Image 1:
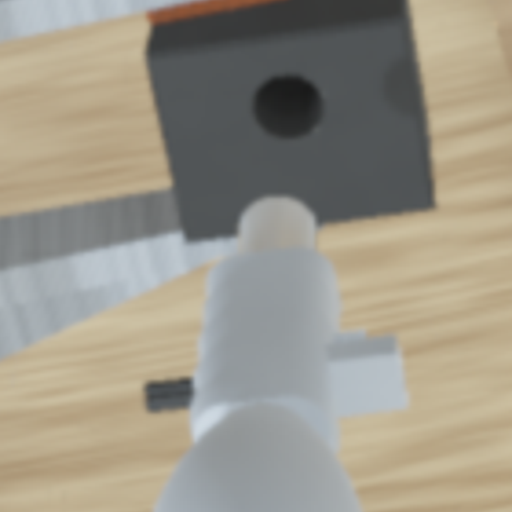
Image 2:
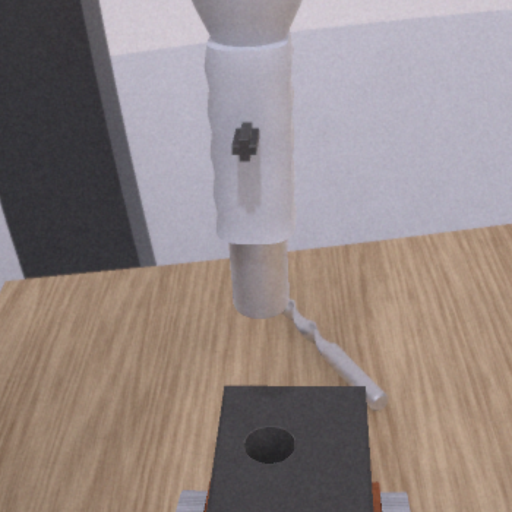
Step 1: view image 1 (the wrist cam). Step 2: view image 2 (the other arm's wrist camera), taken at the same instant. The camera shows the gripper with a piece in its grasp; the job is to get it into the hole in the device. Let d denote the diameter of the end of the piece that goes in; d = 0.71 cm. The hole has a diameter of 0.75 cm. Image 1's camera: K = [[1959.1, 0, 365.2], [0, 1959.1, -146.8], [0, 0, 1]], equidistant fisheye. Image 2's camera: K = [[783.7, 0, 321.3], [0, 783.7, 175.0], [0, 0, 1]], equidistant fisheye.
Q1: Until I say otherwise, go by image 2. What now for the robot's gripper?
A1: It's lined up and straight, so slide it straight in.
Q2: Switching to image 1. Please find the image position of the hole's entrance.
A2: (288, 107)
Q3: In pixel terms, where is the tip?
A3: (278, 229)
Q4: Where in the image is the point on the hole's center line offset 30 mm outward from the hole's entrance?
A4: (278, 249)
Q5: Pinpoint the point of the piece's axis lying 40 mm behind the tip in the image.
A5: (261, 486)
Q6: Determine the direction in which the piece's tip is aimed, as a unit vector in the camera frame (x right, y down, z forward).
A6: [-0.01, -0.30, 0.95]
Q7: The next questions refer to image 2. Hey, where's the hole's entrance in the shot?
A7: (269, 444)
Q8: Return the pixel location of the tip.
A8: (261, 302)
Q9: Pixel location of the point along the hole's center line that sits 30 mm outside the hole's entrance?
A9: (260, 277)
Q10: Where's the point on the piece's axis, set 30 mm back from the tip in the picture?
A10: (250, 77)
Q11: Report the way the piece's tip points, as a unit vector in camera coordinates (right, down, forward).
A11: [0.00, 0.89, 0.45]
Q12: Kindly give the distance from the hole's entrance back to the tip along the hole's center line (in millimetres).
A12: 26 mm
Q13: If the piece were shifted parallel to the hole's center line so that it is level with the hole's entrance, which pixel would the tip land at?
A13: (269, 444)
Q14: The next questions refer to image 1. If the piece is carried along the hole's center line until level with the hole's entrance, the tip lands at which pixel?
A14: (287, 107)
